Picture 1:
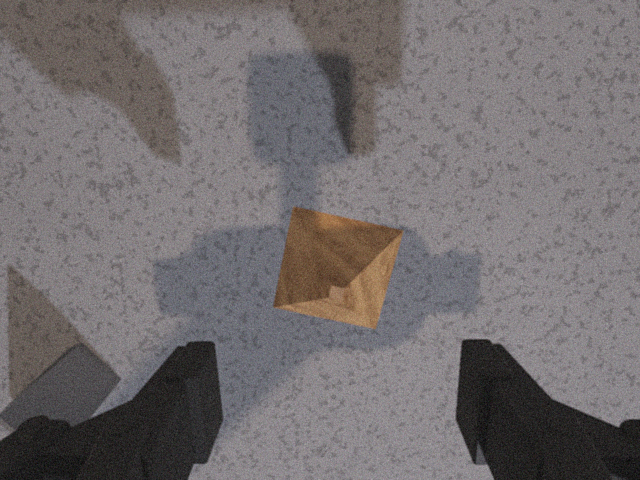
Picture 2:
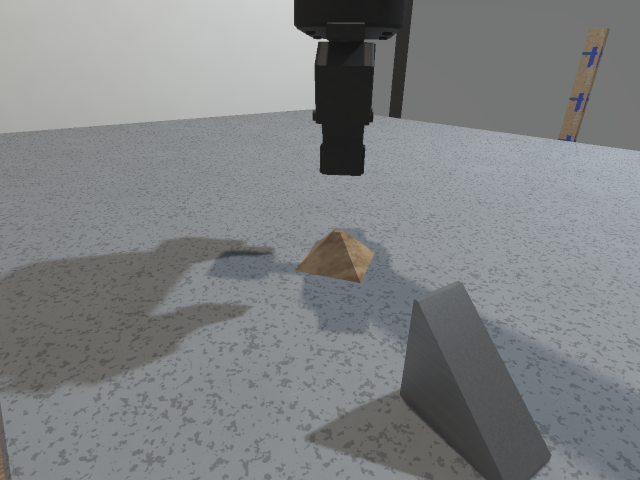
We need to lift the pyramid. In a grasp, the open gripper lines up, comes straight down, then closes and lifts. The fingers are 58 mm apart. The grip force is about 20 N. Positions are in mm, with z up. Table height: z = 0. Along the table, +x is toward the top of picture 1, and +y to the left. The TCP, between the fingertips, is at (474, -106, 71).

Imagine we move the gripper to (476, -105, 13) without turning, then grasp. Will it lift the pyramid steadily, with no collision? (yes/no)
no

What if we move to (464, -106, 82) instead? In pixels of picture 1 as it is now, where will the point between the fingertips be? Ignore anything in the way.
(337, 448)

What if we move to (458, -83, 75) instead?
(245, 445)

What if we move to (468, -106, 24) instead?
(336, 314)
